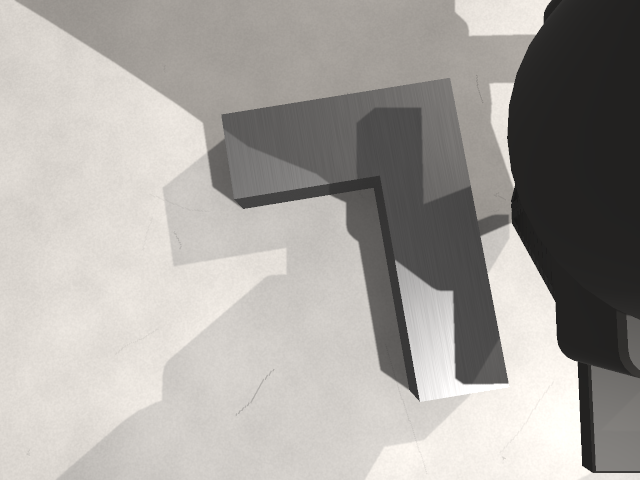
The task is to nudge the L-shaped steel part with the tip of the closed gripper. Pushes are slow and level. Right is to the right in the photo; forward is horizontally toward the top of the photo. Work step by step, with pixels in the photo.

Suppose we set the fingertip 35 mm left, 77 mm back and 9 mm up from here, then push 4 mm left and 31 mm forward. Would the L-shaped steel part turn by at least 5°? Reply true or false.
Center of mass: (387, 210)
Path: (423, 458) to (408, 355)
Looking along the push, its line passes 1 mm left of the center of mass.
That leaves almost no lever to turn it.
Answer: false
